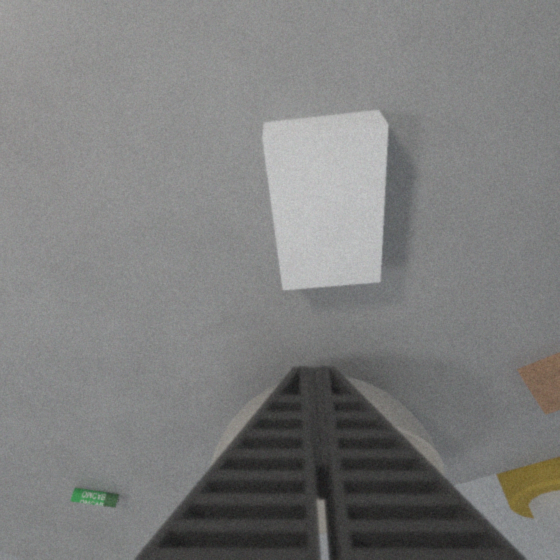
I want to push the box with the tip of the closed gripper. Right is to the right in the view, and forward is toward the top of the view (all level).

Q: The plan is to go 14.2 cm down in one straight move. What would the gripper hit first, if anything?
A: The box
